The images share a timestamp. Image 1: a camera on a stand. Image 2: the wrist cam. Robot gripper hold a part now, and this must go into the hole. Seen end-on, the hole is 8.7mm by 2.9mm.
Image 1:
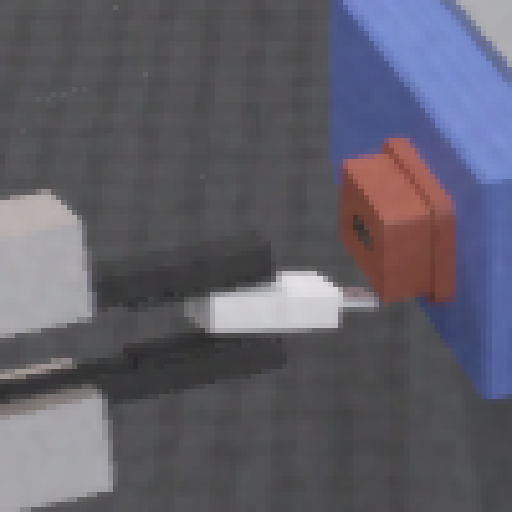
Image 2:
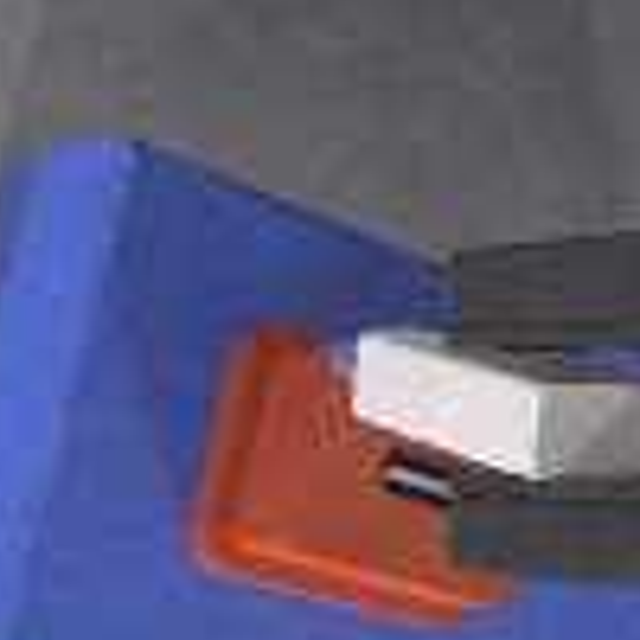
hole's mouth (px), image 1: [362, 231]
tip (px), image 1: [368, 298]
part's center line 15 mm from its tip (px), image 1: [281, 302]
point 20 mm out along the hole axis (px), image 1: [244, 256]
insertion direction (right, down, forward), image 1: [0.90, -0.15, 0.41]
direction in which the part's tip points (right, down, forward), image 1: [0.87, 0.02, 0.49]
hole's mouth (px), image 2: [428, 482]
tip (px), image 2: [376, 357]
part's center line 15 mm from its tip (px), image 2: [490, 393]
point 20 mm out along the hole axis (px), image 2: [602, 490]
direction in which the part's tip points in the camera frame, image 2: [-0.59, -0.18, 0.79]
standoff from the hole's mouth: 1.9 mm
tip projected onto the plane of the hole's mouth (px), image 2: [361, 358]
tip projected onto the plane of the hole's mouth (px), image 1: [380, 296]
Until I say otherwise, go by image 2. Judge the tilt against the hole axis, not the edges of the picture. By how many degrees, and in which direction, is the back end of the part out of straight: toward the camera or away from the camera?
4°, toward the camera
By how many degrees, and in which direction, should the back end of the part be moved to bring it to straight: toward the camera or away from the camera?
4°, away from the camera
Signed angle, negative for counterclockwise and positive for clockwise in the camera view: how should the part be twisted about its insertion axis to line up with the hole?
16°
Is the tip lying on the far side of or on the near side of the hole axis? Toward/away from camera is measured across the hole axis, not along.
near side
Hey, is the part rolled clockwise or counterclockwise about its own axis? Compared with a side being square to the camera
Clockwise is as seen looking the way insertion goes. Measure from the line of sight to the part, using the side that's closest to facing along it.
counterclockwise
